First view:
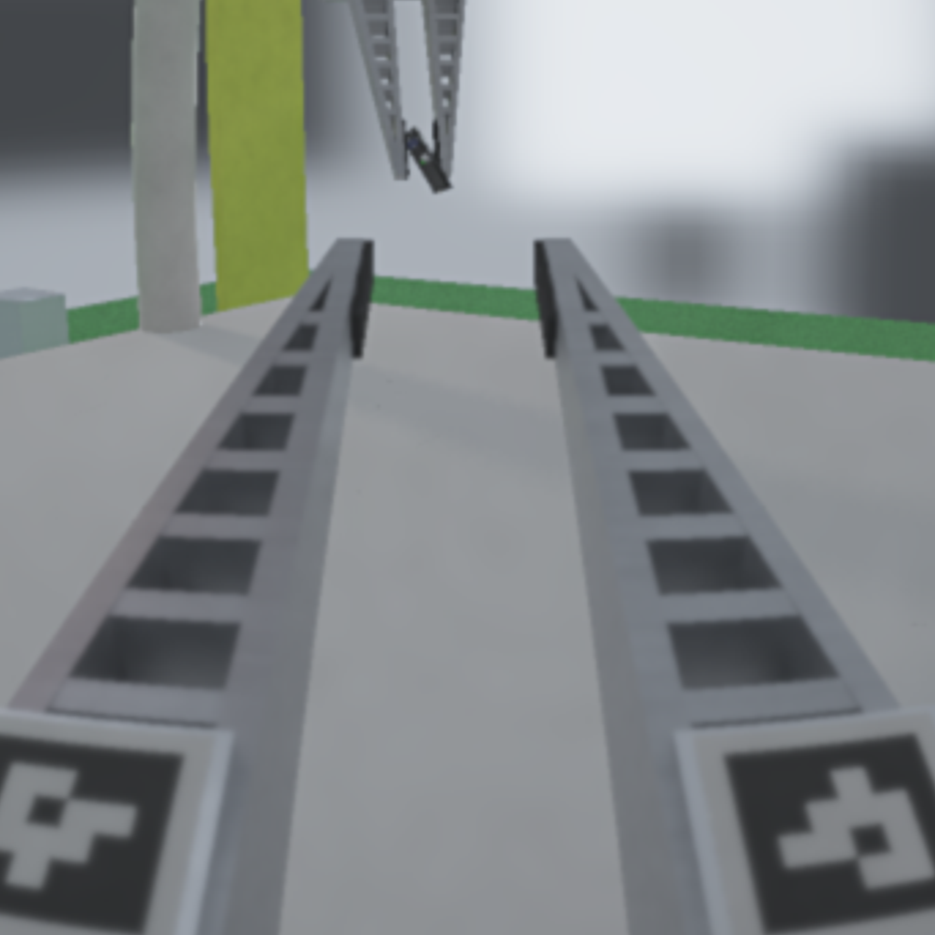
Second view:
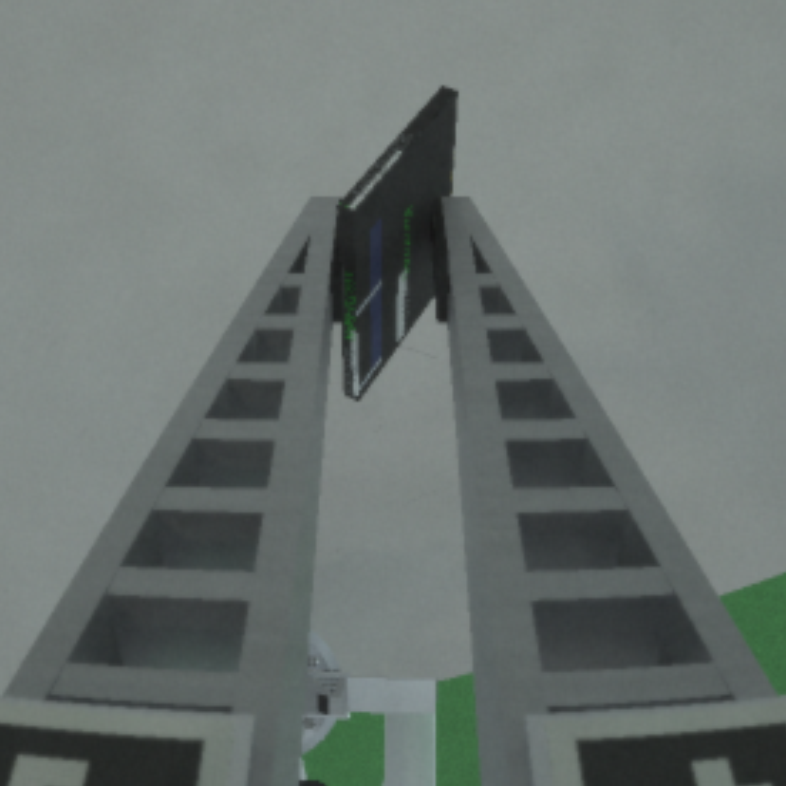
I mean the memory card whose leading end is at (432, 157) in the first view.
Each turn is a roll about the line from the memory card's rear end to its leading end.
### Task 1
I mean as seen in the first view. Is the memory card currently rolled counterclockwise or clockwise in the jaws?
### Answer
counterclockwise

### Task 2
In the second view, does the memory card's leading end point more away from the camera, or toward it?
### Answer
away
